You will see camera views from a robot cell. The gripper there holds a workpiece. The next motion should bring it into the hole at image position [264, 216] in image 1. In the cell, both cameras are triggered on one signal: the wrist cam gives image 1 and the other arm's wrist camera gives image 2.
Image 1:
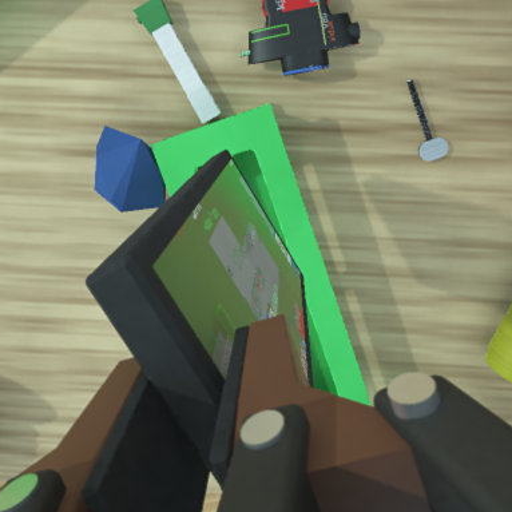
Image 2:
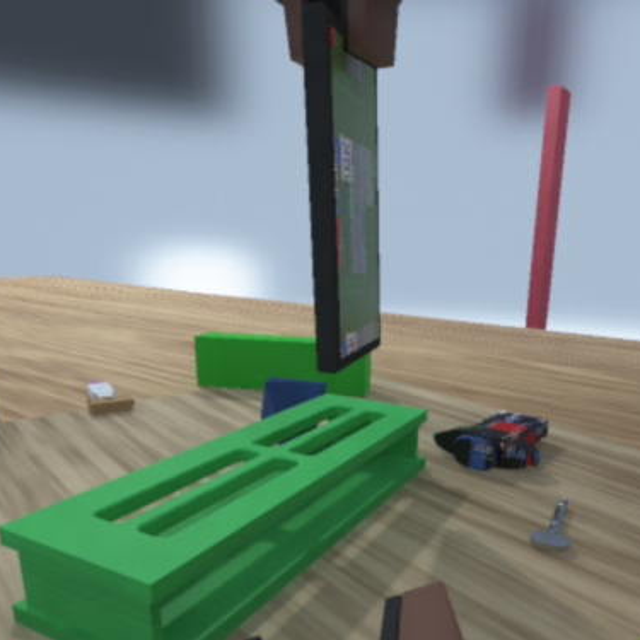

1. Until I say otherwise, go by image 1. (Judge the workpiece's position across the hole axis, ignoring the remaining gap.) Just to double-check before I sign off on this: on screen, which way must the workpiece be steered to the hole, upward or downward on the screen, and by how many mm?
Downward, 6.9 mm
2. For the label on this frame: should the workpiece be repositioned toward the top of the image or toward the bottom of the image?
Bottom
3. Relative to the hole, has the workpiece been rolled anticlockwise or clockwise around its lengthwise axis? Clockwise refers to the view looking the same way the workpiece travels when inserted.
Anticlockwise
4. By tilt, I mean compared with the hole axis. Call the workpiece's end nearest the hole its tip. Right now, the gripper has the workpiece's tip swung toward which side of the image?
Right
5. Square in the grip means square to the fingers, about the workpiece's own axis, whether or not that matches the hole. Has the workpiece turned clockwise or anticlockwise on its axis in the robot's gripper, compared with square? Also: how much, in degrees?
Anticlockwise, 11.6°
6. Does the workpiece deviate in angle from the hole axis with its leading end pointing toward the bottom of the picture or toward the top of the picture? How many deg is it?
Up, 1.3°
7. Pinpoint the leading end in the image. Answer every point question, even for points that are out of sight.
(257, 218)
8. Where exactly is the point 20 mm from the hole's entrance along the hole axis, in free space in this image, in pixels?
(263, 229)
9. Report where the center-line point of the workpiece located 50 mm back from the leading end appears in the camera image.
(247, 267)
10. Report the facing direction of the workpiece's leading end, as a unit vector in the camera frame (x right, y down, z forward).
[0.06, -0.17, 0.98]
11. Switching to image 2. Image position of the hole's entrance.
(342, 430)
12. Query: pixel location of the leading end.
(352, 358)
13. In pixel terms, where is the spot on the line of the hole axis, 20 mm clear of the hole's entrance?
(342, 383)
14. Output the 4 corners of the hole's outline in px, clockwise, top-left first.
(287, 450), (366, 410), (387, 413), (312, 456)
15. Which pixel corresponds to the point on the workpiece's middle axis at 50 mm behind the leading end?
(348, 230)
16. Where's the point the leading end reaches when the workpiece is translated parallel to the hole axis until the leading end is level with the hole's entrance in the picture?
(351, 425)
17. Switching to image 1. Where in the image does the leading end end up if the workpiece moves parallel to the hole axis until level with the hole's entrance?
(259, 202)
